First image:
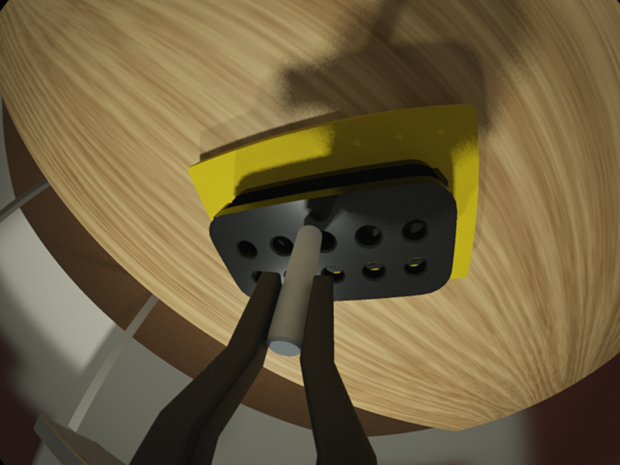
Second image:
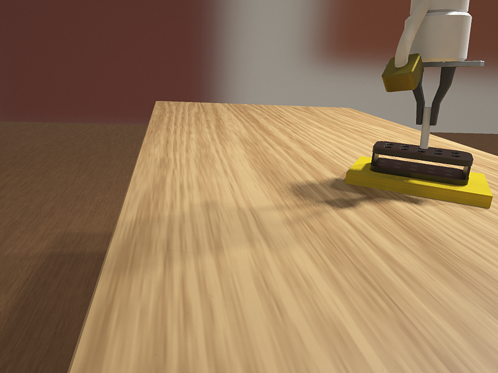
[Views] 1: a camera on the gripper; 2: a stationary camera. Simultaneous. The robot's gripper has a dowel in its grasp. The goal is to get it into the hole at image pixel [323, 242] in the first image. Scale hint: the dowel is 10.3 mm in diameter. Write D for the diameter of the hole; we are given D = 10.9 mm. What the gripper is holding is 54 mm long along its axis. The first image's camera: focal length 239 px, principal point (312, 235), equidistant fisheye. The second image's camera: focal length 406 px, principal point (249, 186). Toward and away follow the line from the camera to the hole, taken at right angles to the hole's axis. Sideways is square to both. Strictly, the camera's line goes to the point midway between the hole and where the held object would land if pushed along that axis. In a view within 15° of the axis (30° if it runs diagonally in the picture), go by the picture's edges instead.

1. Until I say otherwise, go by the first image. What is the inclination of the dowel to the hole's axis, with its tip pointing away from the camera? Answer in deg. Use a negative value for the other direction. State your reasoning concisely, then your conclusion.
If it were straight, the dowel would be seen about 36° from end-on
It's seen about 35° from end-on
Its tail end leans 36 - 35 = 1° towards the camera, so its tip points away from the camera
Final answer: +1

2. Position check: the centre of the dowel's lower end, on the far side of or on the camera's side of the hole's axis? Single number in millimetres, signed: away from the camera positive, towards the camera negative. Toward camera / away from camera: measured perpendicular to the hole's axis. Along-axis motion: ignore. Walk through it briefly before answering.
The first image: tip at (310, 234), hole at (323, 242)
The second image: tip at (423, 148), hole at (420, 151)
Let g be the gap along the axis, d the offset away from the first image's camera, and s the offset to the right in the first image
s ≈ -6.6 mm
In the first image it looks -1.7 mm out along the axis: 0.61 g + 0.8 d + 0.04 s = -1.7
In the second image it looks 3.9 mm out along the axis: 0.98 g + 0.16 d + 0.09 s = 3.9
Solving: g = 5.6 mm, d = -6.0 mm
Final answer: -6.0

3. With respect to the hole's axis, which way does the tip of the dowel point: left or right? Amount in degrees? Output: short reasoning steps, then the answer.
Tip at (310, 234)
50 mm back along its center line: (286, 337)
If it were straight, that would be at (273, 335)
The difference has a component of 13.5 px right
At about 3.63 px/mm, that's 13.5 / 3.63 = 3.7 mm
Its tail end leans asin(3.7 / 50) = 4° that way, so its tip points left
Final answer: left, 4 degrees

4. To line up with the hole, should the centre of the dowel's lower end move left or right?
right
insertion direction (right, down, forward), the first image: [0.20, -0.56, 0.81]
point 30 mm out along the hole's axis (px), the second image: (425, 128)
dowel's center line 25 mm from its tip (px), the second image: (425, 129)
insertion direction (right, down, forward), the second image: [-0.06, 0.95, 0.31]
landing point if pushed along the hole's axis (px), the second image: (422, 152)
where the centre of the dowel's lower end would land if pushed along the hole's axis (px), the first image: (312, 227)
